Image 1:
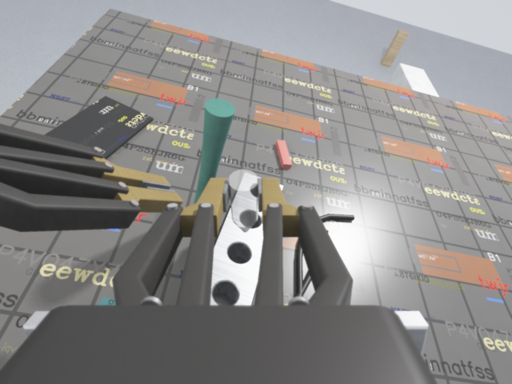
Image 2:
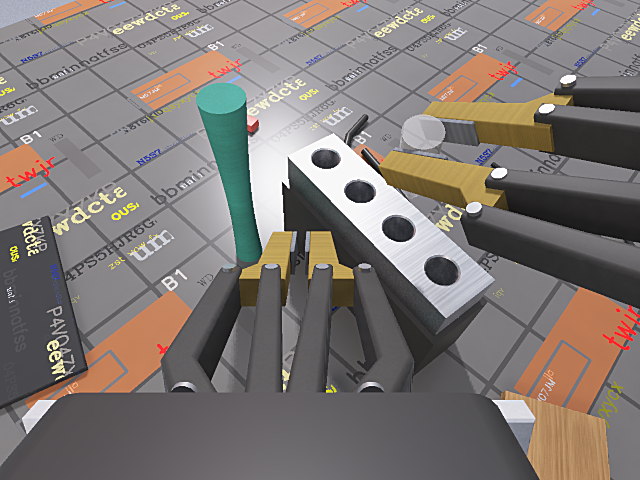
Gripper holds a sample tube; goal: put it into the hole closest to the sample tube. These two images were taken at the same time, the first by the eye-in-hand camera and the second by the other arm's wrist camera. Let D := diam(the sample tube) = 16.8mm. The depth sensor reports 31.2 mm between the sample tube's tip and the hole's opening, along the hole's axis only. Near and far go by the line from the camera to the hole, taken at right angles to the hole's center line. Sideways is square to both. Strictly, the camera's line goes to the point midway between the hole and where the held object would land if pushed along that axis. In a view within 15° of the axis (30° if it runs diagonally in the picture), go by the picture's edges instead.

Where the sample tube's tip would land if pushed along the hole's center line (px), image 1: [236, 253]
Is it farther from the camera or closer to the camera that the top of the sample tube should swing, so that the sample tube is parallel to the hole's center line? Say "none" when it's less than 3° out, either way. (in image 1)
Farther
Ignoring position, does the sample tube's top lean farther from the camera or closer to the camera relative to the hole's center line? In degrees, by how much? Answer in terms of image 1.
4.5° closer
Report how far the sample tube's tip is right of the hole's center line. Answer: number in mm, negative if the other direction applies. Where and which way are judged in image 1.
-1.7
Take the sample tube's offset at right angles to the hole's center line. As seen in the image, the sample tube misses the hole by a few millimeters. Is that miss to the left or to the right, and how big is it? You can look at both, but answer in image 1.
To the left, 1.7 mm
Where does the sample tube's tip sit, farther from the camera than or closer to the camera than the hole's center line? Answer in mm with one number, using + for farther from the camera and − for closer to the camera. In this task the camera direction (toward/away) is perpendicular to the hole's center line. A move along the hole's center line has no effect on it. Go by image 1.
-2.1
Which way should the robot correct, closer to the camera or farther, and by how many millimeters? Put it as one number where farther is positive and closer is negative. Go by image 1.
+2.1 mm
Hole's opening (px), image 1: [239, 252]
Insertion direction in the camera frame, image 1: [-0.23, 0.65, 0.72]
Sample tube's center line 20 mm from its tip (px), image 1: [244, 211]
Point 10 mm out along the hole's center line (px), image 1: [242, 245]
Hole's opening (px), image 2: [398, 228]
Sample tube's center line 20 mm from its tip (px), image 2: [415, 172]
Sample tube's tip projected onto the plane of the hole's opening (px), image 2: [398, 232]
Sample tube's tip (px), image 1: [245, 229]
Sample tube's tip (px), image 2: [410, 195]
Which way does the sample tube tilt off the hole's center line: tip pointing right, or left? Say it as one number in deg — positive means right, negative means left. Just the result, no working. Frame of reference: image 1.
12.8
